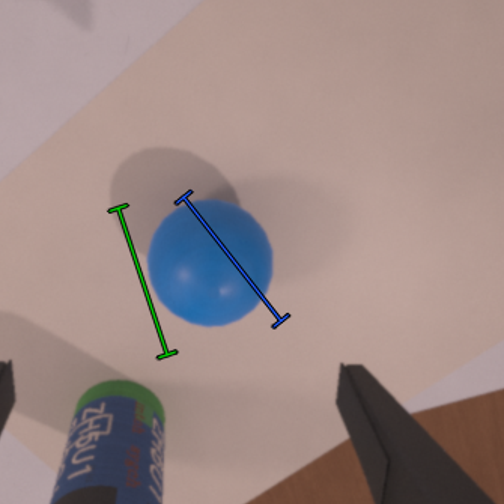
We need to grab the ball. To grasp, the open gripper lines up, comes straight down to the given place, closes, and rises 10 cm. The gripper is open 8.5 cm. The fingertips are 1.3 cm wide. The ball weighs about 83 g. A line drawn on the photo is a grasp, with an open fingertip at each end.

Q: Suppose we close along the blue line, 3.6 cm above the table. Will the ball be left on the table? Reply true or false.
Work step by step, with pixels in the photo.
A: Open fingertips: (183, 197) and (281, 320)
Way in: clear.
The fingers overlap it by 2.7 cm from their tips.
Width at the pads: 6.1 cm
Once gripped, the pads press on it about 15° from head-on.
Weight: about 83 g
Center of mass: (209, 261), 1.1 cm horizontally from the middle of where it's gripped
The pads can hold that.
Answer: false
